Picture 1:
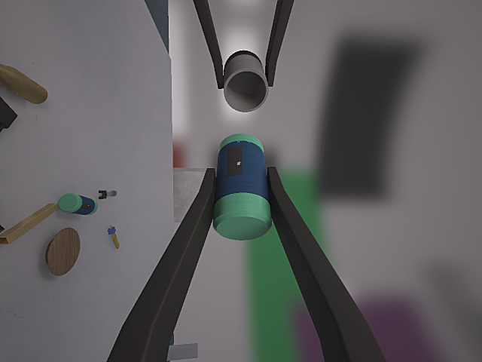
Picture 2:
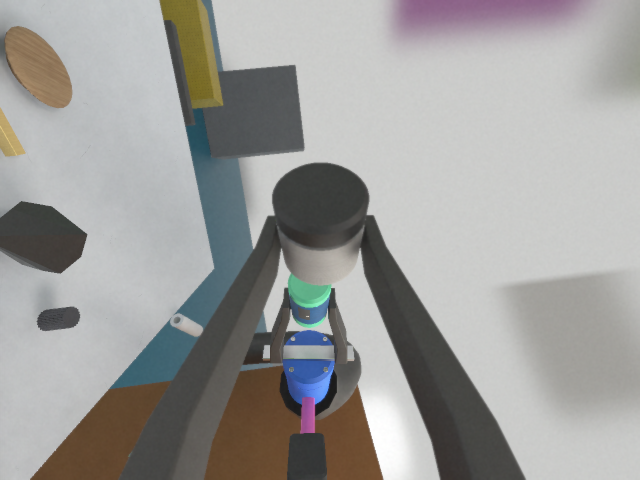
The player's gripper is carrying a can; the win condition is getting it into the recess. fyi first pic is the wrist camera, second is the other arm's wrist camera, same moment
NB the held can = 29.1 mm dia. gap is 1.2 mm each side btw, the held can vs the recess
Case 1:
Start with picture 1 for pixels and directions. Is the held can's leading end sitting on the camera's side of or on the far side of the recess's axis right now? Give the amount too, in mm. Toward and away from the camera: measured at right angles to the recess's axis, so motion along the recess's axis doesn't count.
10.7 mm to the far side

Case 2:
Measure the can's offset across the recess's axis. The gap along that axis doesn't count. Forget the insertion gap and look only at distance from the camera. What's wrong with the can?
Too far from the camera.

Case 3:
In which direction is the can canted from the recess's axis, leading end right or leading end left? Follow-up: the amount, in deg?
2 deg right

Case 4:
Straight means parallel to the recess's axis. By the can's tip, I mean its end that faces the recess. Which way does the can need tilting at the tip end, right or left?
Left

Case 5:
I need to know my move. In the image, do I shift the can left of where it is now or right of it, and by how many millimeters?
Right of it, 8.3 mm

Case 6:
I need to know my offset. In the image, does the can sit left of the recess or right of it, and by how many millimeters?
Left of it, 8.3 mm

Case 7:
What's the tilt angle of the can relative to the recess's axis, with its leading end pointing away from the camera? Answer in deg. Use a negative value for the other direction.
-2

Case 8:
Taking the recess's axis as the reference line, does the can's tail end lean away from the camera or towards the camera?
Away
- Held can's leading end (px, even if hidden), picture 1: (240, 149)
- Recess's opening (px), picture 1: (246, 92)
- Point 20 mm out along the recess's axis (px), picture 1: (248, 105)
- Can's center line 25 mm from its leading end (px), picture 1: (241, 178)
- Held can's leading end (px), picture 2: (309, 281)
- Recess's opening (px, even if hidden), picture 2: (320, 251)
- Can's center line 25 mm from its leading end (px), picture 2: (309, 296)
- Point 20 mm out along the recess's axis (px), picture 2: (320, 271)
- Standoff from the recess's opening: 55.1 mm
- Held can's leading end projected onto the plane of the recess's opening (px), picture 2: (305, 232)
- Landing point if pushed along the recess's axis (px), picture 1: (237, 105)

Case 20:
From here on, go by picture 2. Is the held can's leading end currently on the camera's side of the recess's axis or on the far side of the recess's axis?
Far side

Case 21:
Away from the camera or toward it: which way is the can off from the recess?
away
